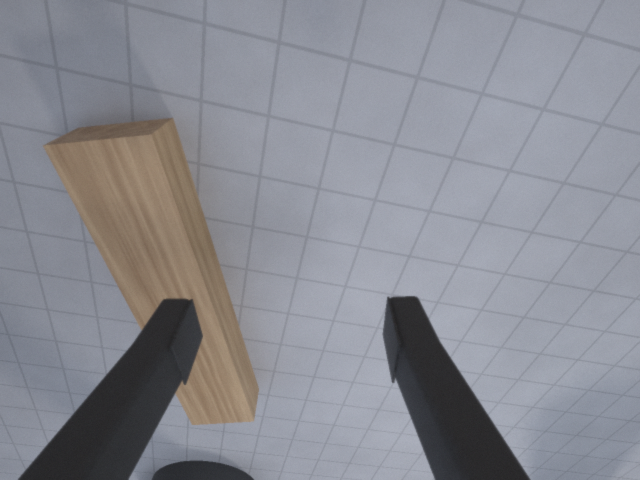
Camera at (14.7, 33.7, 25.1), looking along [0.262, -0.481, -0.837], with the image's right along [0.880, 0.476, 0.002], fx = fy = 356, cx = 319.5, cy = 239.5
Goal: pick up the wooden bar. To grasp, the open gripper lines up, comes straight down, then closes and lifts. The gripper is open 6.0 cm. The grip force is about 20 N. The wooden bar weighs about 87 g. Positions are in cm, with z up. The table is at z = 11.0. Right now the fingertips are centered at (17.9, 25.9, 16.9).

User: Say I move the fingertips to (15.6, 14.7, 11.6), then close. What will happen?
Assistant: A finger hits the wooden bar on the way in.

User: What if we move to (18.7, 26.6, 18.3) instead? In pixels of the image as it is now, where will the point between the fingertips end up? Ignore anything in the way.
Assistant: (324, 347)

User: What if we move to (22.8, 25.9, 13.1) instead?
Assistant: (395, 291)

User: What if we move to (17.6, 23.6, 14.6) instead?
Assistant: (265, 308)

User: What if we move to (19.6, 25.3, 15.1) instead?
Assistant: (328, 306)

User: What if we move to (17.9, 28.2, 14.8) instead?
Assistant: (325, 229)

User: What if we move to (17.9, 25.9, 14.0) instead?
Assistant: (296, 262)
